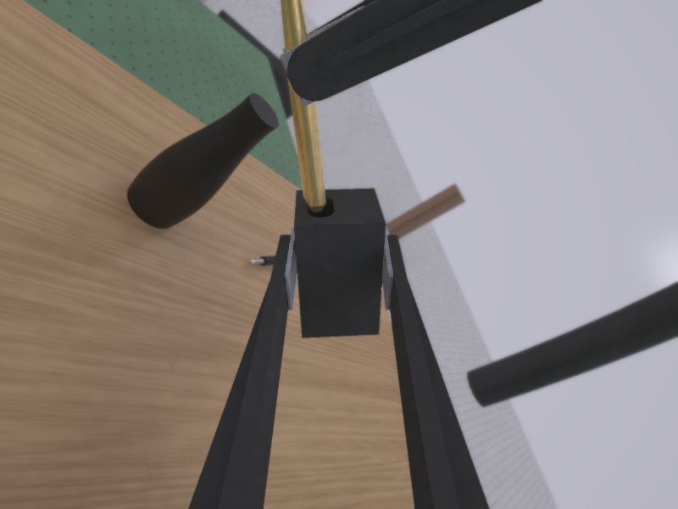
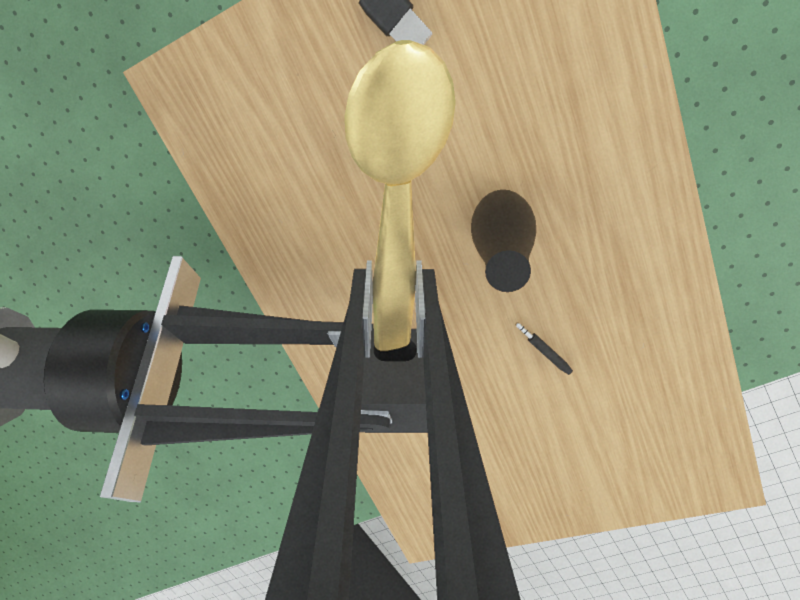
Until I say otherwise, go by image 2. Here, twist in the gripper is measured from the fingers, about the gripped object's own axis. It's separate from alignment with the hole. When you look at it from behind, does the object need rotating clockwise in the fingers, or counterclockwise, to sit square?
clockwise
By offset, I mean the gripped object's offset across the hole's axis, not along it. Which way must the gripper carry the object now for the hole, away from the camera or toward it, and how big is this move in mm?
Toward the camera, 2 mm.
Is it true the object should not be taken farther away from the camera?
Yes
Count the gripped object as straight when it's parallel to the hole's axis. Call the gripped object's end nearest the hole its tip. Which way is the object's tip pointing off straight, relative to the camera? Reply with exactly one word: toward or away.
toward
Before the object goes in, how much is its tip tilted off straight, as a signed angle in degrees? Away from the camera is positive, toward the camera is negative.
-4°
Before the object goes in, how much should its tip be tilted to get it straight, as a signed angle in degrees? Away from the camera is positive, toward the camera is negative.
+4°
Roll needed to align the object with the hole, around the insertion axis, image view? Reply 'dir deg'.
cw 13
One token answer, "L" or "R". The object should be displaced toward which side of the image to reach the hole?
R
